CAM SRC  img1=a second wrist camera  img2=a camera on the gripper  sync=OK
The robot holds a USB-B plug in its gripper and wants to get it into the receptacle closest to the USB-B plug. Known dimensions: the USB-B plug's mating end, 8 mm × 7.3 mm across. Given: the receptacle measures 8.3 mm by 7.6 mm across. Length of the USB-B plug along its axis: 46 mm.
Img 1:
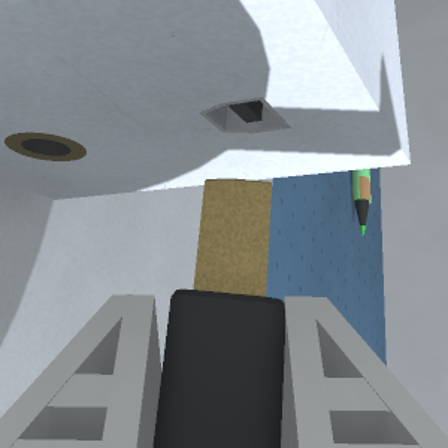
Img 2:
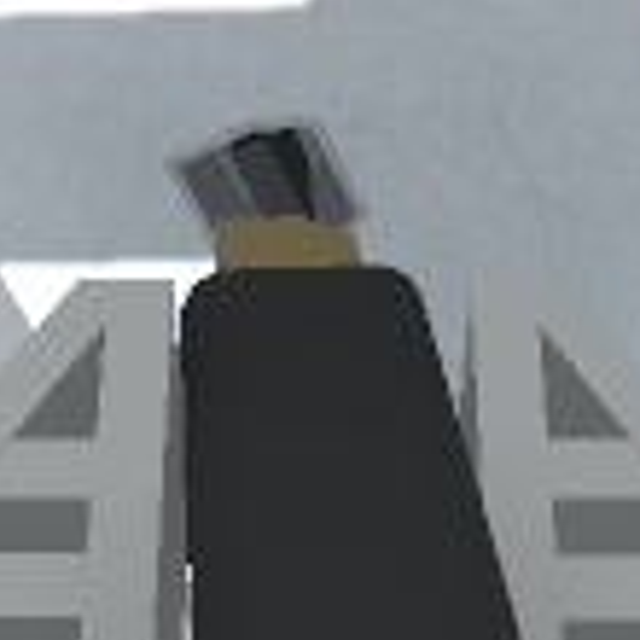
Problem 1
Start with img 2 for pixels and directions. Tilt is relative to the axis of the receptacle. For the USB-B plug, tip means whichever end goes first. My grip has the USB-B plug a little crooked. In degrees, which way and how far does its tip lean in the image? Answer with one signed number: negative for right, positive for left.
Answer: 2.5°

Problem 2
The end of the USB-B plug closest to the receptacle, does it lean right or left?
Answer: It leans left.

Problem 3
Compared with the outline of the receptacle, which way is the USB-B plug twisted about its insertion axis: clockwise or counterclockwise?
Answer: It's twisted clockwise.

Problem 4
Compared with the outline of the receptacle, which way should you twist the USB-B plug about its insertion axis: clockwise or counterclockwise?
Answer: Twist it counterclockwise.

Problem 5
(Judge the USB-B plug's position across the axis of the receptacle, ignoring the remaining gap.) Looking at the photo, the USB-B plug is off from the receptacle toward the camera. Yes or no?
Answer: No
